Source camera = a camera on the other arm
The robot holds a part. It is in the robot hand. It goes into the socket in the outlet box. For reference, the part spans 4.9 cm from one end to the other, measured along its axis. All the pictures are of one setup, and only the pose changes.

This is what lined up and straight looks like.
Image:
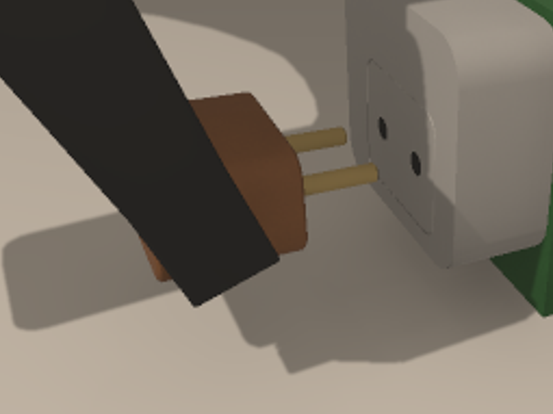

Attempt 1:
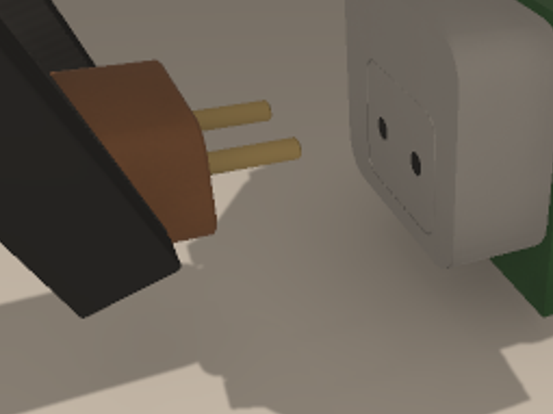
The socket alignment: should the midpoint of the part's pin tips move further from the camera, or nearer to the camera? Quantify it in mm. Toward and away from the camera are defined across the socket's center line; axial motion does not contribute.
Further, 12.7 mm

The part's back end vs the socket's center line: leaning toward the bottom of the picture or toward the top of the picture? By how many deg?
Down, 0.2°

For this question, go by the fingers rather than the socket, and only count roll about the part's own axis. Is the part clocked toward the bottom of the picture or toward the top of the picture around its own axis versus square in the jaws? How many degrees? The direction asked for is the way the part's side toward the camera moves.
Up, 10.0°

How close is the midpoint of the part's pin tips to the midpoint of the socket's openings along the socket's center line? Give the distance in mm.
28.4 mm

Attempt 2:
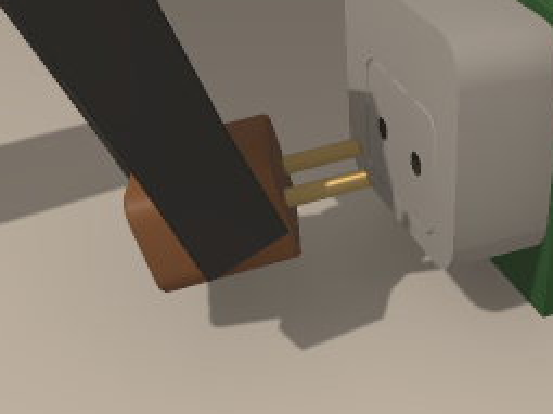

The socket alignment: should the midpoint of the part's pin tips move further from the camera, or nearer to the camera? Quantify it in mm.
Nearer, 2.9 mm

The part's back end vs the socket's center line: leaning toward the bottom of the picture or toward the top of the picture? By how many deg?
Down, 4.0°

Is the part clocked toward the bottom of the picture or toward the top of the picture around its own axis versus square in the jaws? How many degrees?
Down, 10.6°

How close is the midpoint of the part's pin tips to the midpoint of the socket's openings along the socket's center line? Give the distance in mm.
7.8 mm

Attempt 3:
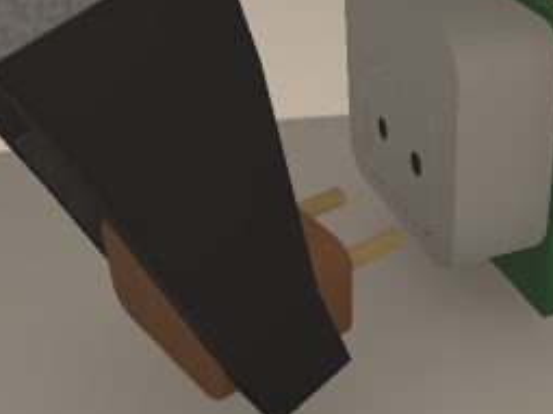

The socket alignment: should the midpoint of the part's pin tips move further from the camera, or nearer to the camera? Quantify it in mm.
Further, 9.5 mm

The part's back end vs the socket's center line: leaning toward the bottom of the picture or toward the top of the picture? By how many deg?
Down, 9.6°

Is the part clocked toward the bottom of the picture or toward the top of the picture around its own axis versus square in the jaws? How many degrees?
0.0°

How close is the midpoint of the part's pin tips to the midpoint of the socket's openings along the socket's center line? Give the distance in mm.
13.8 mm

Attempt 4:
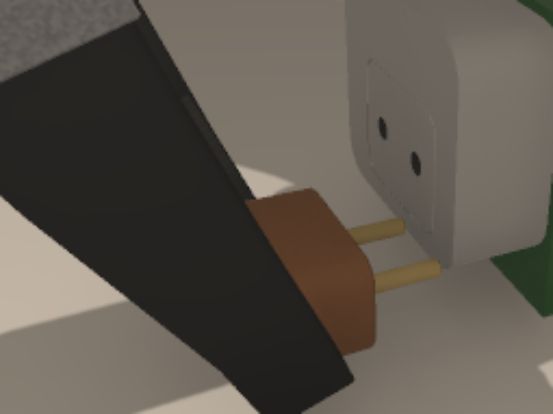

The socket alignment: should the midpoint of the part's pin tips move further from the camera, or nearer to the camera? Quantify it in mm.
Further, 3.3 mm

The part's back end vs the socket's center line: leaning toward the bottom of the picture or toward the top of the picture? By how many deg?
Down, 0.3°

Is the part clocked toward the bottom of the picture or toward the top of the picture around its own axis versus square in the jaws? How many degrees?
Up, 6.4°

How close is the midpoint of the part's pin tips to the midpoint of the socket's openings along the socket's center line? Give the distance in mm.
1.5 mm

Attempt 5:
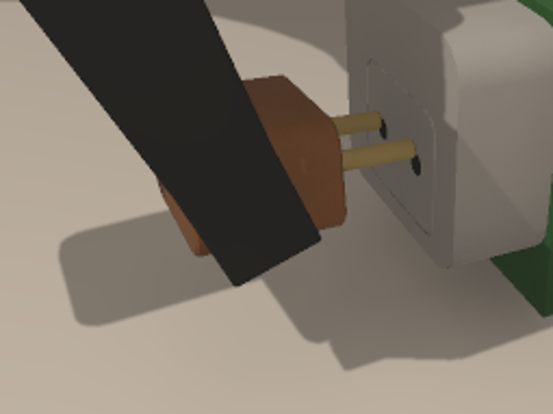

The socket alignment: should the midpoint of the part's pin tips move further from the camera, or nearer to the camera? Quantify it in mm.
Further, 7.0 mm

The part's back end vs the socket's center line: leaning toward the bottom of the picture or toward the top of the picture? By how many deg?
0.0°

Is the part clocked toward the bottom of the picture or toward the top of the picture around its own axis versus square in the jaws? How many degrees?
Up, 5.5°

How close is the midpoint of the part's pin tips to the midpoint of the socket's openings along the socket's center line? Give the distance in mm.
2.8 mm

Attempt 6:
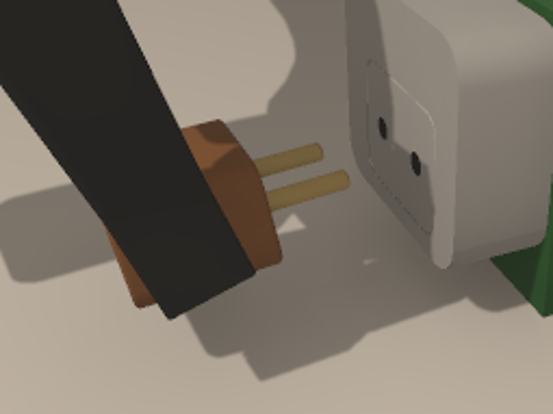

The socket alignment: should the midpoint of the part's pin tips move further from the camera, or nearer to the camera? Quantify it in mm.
Nearer, 2.5 mm

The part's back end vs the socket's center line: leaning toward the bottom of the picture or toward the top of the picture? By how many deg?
Down, 5.5°

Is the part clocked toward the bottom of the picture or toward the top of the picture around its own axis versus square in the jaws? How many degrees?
Up, 0.2°

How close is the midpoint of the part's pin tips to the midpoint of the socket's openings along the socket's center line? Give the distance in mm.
15.3 mm
